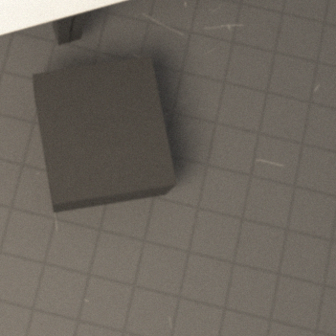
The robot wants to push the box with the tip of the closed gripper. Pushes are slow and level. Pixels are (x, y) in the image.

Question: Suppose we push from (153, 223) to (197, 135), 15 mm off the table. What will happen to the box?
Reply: It slides, and turns counterclockwise by about 35° (seen from above).

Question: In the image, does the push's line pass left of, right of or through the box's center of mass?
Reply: Right of it

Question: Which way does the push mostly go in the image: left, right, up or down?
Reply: up
